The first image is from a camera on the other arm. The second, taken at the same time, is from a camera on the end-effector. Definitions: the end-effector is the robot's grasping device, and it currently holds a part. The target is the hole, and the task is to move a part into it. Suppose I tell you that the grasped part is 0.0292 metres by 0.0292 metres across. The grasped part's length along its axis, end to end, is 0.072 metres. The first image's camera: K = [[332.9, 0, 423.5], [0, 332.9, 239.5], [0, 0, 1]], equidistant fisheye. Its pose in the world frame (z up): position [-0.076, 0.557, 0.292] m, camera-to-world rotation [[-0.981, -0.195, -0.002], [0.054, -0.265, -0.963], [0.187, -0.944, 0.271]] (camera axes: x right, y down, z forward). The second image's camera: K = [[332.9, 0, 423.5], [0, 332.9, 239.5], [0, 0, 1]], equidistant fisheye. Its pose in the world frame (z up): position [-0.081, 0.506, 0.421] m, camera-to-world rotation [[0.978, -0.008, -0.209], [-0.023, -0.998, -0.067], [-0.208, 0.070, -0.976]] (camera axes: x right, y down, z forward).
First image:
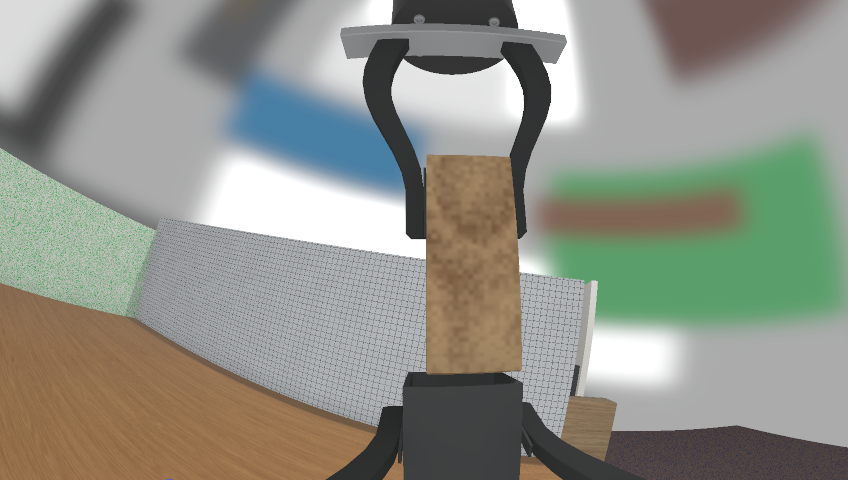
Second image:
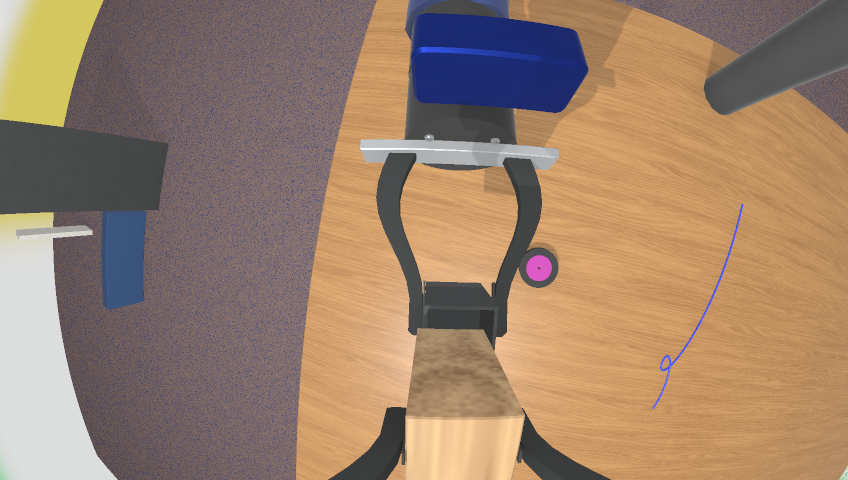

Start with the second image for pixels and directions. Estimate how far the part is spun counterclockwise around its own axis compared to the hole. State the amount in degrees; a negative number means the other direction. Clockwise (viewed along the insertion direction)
0
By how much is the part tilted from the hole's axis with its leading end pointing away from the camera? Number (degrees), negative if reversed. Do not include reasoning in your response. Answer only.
1
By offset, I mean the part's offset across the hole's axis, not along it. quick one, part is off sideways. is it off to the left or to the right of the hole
to the left
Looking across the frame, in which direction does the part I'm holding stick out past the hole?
To the left.
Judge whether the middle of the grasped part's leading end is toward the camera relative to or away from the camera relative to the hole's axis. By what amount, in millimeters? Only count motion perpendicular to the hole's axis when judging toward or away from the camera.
Away, 6.9 mm
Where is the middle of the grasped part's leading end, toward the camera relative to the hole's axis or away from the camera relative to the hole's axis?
Away
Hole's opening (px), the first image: [457, 377]
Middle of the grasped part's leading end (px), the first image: [468, 367]
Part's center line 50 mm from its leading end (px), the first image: [466, 226]
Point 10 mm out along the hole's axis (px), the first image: [457, 347]
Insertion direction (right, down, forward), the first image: [0.00, 0.96, -0.27]
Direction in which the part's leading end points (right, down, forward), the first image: [0.00, 0.97, -0.25]
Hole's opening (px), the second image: [459, 341]
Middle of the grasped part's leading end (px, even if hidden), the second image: [449, 359]
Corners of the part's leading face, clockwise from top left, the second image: [418, 328], [482, 330], [477, 386], [416, 385]
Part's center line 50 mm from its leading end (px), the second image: [456, 419]
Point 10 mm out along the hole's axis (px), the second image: [461, 349]
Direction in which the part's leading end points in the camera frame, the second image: [0.02, -0.05, 1.00]
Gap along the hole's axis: 2.3 mm
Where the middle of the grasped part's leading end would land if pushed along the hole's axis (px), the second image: [448, 356]
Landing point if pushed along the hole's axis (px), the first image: [468, 374]
